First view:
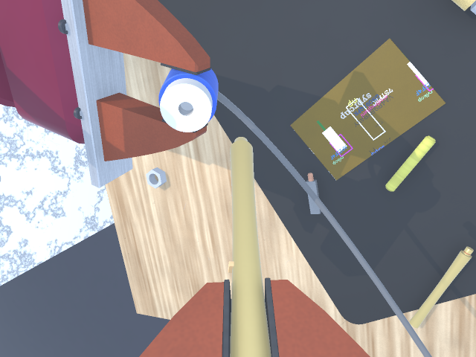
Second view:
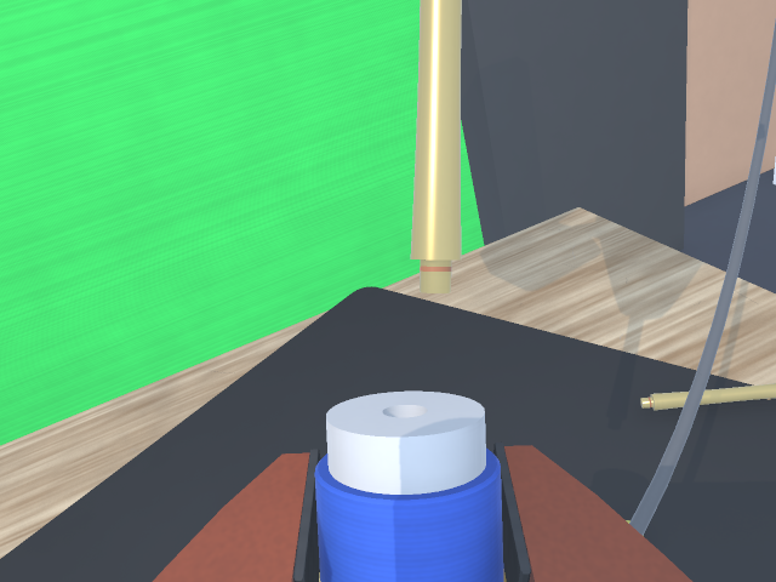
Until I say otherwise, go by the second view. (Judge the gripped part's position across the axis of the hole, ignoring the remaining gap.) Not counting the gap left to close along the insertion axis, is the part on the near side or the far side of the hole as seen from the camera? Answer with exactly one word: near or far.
far
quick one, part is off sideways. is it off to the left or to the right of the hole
to the right
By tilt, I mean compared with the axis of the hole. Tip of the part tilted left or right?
Left
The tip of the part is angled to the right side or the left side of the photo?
It is angled to the left side.
